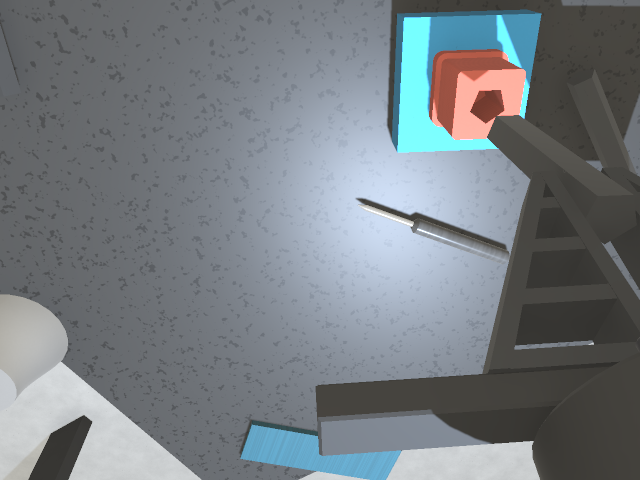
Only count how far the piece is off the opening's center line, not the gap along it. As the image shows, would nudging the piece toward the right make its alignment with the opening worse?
No
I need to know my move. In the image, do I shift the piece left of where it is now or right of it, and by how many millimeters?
Right of it, 2.4 mm
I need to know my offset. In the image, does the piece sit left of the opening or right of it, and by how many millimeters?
Left of it, 2.4 mm
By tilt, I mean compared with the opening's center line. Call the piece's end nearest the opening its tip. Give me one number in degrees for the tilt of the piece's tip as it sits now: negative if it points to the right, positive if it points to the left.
-2°
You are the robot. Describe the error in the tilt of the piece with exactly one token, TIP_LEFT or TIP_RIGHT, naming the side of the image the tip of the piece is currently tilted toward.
TIP_RIGHT
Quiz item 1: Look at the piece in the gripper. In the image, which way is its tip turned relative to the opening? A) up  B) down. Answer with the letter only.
B
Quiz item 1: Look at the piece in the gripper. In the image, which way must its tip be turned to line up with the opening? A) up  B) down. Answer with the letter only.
A
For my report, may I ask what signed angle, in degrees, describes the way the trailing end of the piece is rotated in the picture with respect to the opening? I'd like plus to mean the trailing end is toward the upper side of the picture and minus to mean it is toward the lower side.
+2°
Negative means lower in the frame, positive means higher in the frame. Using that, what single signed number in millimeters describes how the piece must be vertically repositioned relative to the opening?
+1.3 mm
